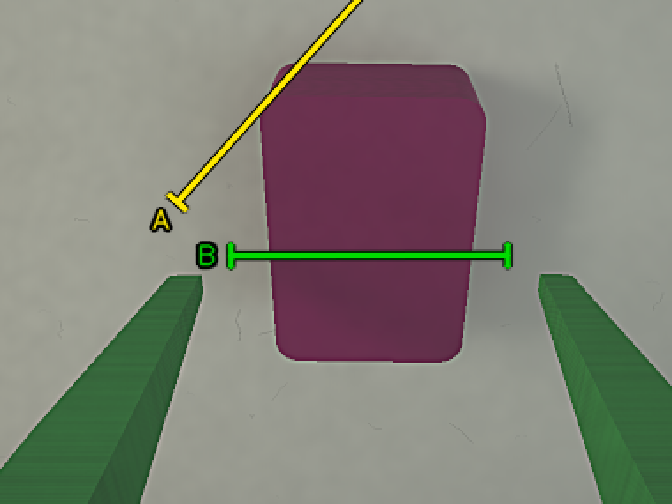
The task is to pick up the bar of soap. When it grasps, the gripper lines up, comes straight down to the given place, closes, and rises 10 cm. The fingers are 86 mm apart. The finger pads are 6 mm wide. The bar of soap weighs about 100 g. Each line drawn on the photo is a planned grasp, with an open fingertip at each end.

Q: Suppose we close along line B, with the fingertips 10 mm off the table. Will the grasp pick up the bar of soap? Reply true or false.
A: true
